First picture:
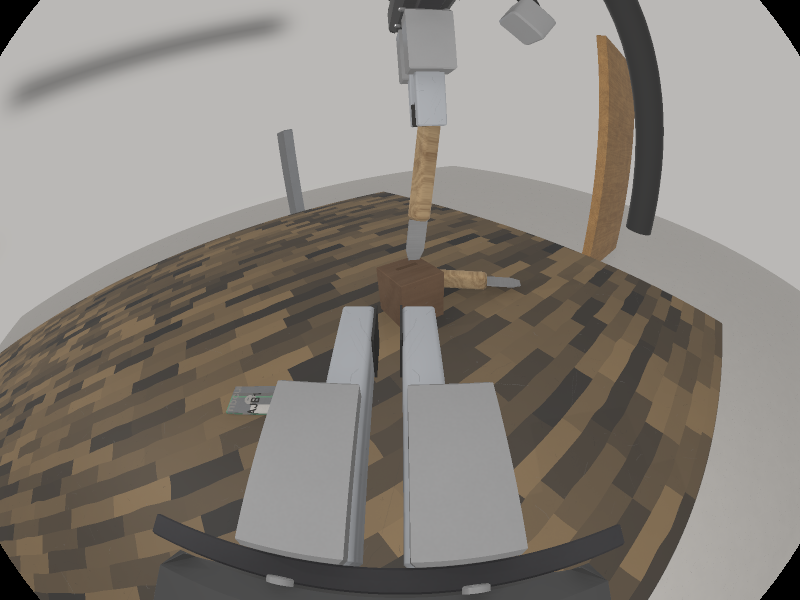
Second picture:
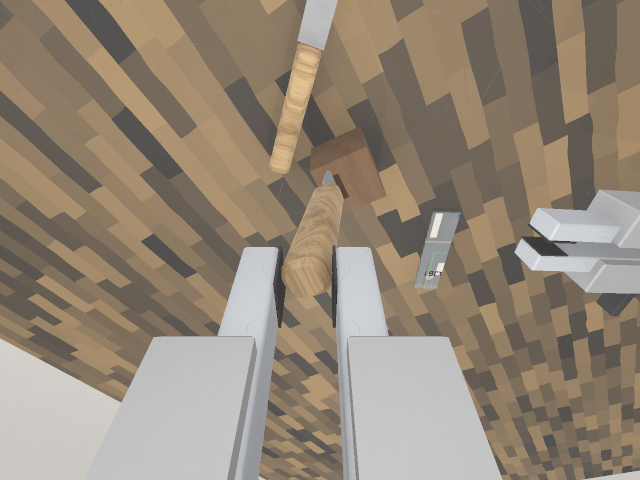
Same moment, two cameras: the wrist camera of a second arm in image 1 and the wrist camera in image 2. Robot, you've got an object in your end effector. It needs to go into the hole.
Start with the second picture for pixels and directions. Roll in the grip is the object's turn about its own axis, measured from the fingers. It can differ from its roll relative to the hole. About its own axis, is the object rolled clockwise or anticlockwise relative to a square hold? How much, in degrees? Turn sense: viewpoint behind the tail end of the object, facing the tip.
Anticlockwise, 23°

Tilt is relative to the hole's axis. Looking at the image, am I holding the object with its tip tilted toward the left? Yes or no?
No

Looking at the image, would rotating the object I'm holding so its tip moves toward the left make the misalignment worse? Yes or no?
No

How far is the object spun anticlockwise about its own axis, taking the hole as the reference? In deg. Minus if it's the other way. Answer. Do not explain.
-2

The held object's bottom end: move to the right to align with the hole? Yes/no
Yes

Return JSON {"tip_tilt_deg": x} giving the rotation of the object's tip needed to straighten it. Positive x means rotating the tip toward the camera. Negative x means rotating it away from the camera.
{"tip_tilt_deg": 11}

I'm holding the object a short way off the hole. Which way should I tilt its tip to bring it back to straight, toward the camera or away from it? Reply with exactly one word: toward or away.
toward

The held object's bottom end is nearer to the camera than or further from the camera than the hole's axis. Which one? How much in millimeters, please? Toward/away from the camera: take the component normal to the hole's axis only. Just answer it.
Nearer, 6.9 mm
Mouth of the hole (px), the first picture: (406, 266)
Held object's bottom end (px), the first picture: (413, 259)
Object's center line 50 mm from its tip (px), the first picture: (421, 195)
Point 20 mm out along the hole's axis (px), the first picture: (405, 242)
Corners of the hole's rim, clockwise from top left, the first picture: (394, 268), (415, 262), (418, 264), (397, 270)
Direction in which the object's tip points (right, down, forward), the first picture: [-0.10, 0.90, 0.42]
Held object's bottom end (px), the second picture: (333, 179)
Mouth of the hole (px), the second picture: (341, 186)
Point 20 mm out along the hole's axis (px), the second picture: (342, 202)
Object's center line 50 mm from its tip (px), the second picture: (324, 209)
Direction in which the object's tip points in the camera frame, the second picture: [0.12, -0.45, 0.89]
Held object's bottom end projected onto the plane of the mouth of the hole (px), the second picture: (333, 177)
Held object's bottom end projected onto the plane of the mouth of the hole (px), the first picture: (413, 262)
